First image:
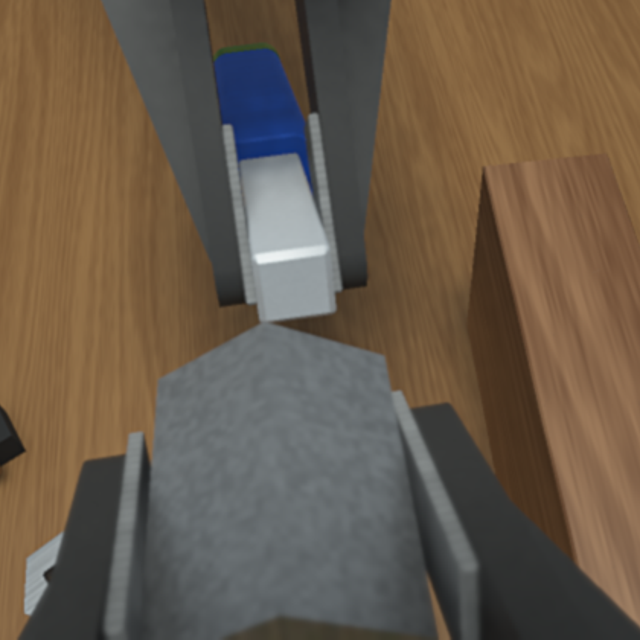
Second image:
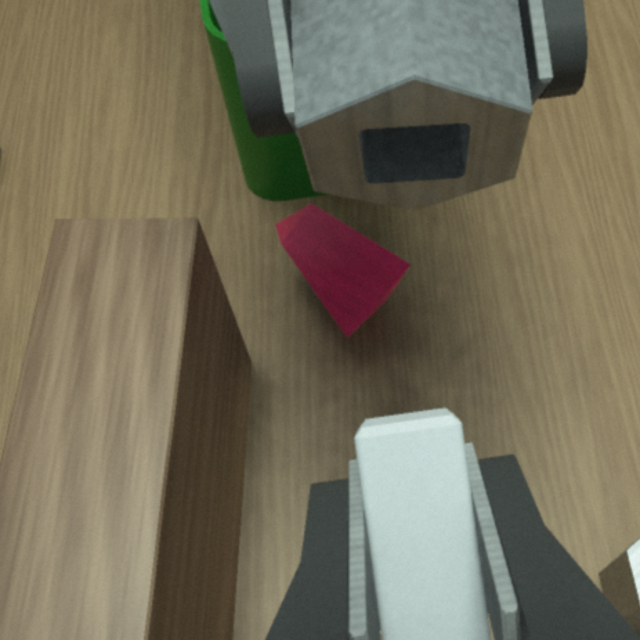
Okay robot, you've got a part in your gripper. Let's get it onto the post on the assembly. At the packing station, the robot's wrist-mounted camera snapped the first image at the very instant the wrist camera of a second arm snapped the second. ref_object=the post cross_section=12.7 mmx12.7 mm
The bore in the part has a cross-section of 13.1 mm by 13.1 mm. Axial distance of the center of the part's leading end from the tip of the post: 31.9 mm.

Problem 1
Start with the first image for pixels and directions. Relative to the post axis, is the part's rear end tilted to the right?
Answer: No
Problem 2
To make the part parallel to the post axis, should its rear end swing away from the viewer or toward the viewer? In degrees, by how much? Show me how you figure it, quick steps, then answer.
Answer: Leading end at [277, 406]
20 mm back along its center line: [286, 551]
If it were straight, that would be at [293, 517]
The difference has a component of 38.0 px away from the viewer
At about 7.06 px/mm, that's 38.0 / 7.06 = 5.4 mm
Its rear end leans asin(5.4 / 20) = 16° that way, so its leading end points toward the viewer
So: 16 degrees toward
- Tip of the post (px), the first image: [295, 288]
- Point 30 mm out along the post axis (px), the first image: [319, 394]
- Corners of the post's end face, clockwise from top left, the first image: [257, 263], [325, 253], [330, 312], [266, 322]
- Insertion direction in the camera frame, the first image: [-0.12, -0.45, 0.88]
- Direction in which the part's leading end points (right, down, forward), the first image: [-0.08, -0.68, 0.73]
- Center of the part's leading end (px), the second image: [415, 155]
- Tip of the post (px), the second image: [406, 417]
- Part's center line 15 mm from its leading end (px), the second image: [406, 51]
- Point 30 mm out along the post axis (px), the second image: [373, 176]
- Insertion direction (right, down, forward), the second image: [0.14, 0.99, 0.00]
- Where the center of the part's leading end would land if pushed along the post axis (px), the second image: [450, 411]
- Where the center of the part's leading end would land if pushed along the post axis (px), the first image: [260, 291]
